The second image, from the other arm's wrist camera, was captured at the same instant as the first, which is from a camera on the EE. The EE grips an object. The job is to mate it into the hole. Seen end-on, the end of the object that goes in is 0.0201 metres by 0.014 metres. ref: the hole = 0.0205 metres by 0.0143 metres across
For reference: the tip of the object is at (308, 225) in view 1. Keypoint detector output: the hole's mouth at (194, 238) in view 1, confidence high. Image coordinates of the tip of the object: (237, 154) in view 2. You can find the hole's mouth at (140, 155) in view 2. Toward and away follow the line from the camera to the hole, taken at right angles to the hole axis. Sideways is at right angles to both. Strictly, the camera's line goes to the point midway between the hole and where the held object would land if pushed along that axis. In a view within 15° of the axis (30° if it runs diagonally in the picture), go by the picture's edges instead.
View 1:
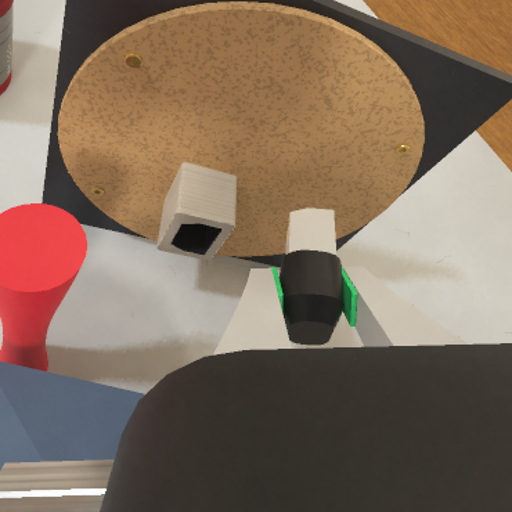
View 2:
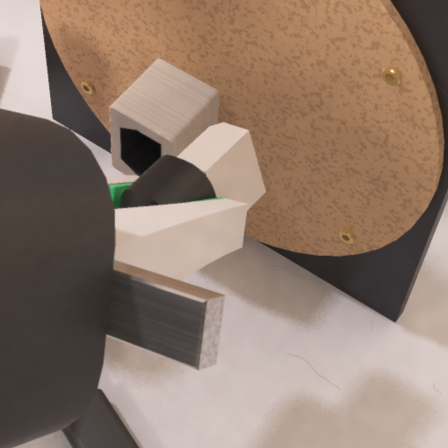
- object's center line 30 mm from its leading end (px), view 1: (309, 308)
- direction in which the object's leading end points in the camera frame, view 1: [0.08, -0.75, 0.66]
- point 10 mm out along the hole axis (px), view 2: (119, 177)
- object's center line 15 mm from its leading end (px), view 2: (199, 190)
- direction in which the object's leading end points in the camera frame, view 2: [0.65, -0.63, 0.43]
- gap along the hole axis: 2.0 mm
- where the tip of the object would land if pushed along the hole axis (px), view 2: (241, 149)
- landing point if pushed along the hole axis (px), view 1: (307, 220)
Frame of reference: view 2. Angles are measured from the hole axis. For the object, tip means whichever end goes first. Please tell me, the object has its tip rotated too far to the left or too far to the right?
Too far to the right.
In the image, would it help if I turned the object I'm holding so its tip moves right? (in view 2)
No
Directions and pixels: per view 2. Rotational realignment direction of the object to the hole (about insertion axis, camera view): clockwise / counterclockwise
clockwise
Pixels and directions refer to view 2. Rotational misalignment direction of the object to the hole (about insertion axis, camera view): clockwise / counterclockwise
counterclockwise
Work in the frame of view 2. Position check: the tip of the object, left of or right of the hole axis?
right
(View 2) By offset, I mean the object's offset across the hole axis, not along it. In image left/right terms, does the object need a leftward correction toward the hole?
Yes
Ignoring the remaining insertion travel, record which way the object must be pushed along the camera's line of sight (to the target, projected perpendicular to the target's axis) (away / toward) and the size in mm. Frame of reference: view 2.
Away, 37.7 mm
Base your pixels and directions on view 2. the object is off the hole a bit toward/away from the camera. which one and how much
toward, 37.7 mm
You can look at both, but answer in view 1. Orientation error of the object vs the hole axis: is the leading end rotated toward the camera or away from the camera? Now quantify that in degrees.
away, 1.7°
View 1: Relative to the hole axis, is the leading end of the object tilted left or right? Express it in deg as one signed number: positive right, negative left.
4.0
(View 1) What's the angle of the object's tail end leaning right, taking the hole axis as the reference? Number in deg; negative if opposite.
-4.0
